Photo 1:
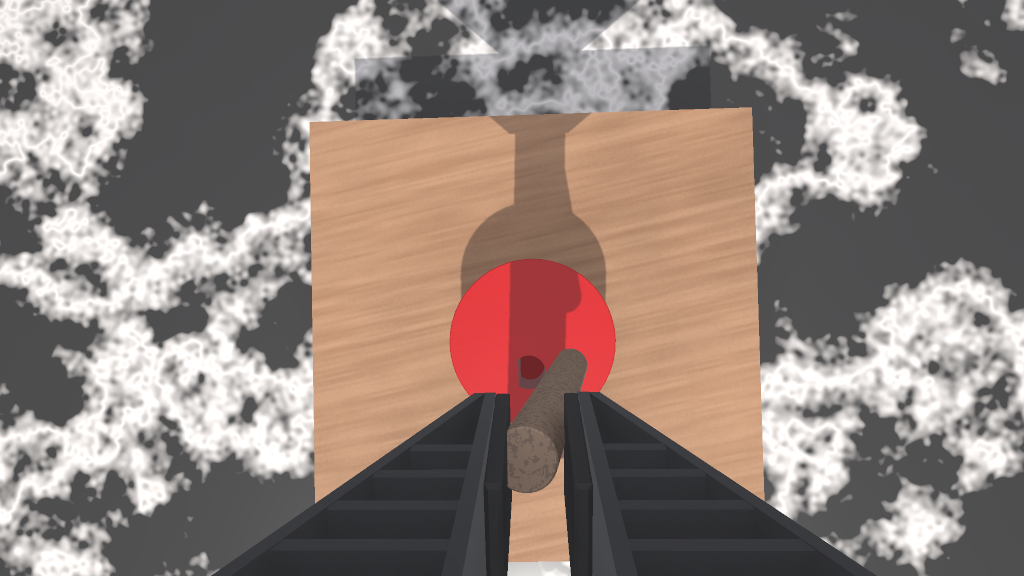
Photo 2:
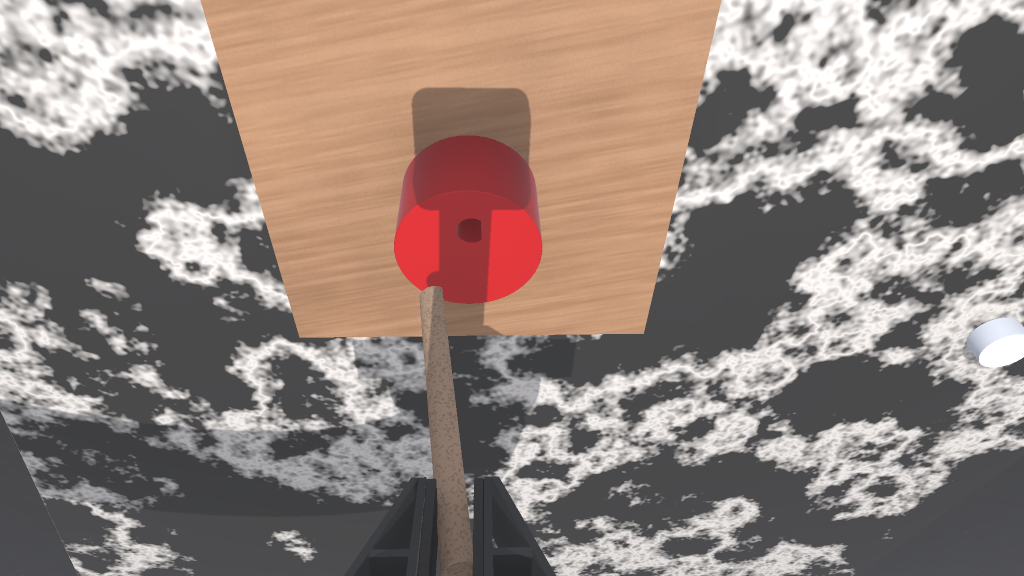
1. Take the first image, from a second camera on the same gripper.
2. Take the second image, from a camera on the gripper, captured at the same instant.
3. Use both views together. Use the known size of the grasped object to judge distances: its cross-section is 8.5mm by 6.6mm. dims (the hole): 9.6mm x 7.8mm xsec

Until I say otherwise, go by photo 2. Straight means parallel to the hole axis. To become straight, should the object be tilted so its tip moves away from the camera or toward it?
It should be tilted so its tip moves toward the camera.
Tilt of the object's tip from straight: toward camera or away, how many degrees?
Away, 3°
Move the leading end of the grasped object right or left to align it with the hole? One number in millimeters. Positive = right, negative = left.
+10.4
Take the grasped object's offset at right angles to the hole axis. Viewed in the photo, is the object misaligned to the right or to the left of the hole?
Left
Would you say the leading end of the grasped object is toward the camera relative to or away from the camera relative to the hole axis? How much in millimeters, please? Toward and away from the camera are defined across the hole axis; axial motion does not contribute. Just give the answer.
Away, 4.9 mm
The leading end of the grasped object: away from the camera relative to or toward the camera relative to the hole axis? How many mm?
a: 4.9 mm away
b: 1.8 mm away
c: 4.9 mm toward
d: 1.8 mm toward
a
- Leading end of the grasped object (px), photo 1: [570, 365]
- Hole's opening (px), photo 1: [528, 372]
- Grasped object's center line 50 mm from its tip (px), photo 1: [550, 406]
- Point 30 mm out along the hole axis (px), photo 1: [527, 385]
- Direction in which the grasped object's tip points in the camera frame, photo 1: [0.16, -0.03, 0.99]
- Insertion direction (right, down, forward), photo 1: [0.04, 0.02, 1.00]
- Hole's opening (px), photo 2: [471, 230]
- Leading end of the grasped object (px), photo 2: [434, 296]
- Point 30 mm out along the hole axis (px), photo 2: [470, 297]
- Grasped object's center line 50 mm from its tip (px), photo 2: [448, 436]
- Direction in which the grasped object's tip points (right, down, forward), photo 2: [-0.16, -0.64, 0.75]
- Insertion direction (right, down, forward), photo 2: [-0.04, -0.69, 0.72]
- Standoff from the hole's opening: 25.3 mm
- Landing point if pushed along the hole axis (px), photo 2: [438, 241]
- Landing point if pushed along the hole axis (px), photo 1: [566, 357]
